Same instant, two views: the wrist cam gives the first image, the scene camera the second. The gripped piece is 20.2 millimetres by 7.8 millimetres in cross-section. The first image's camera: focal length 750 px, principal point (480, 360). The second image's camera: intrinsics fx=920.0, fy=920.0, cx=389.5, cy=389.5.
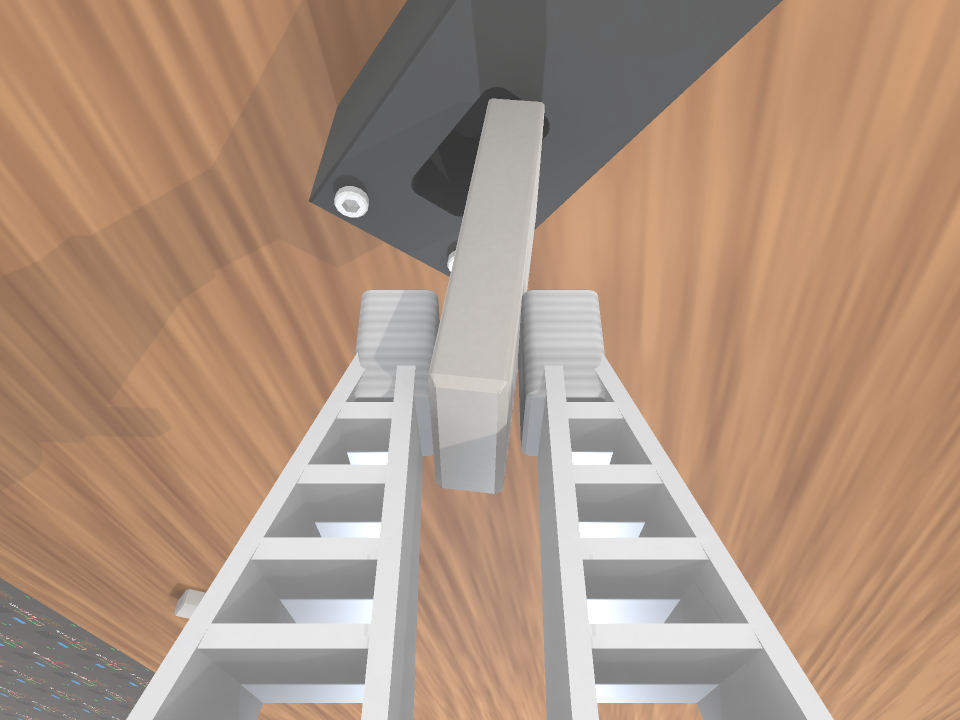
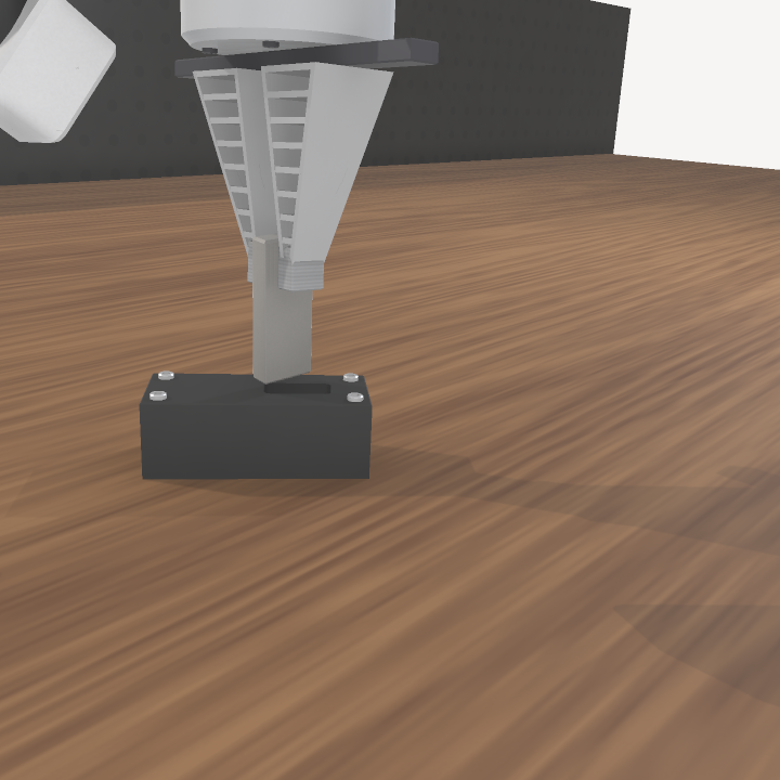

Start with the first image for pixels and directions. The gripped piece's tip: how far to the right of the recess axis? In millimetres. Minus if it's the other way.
+5.5
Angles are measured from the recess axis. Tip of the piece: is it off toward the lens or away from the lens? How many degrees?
Away from the lens, 3°
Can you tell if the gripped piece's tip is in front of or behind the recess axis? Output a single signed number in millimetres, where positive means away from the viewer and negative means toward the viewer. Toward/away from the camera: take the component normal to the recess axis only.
-2.9
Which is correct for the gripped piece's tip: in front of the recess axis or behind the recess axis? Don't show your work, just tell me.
in front
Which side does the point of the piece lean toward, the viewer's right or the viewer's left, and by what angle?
The viewer's right, 4°
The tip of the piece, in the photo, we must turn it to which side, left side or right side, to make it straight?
left
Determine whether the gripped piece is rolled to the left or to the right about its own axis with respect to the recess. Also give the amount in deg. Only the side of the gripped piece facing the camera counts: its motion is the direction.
36 degrees left
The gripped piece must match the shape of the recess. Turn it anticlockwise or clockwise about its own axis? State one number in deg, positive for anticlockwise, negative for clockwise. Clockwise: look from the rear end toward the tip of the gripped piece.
-36
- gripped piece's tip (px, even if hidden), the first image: (514, 159)
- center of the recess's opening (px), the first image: (477, 157)
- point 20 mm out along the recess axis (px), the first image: (468, 248)
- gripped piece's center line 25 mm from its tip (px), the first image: (495, 274)
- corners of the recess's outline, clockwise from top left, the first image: (493, 80), (557, 124), (464, 221), (404, 187)
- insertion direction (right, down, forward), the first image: [0.06, -0.79, 0.61]
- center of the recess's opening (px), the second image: (297, 388)
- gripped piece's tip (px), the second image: (282, 375)
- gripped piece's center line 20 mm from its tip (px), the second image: (282, 322)
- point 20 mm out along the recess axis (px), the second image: (298, 334)
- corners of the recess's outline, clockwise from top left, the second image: (263, 383), (330, 383), (332, 394), (263, 393)
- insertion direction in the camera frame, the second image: [-0.05, 0.95, 0.32]
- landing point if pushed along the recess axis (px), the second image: (282, 385)
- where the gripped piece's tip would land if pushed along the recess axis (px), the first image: (515, 144)
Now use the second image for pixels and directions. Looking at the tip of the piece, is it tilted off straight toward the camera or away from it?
Away
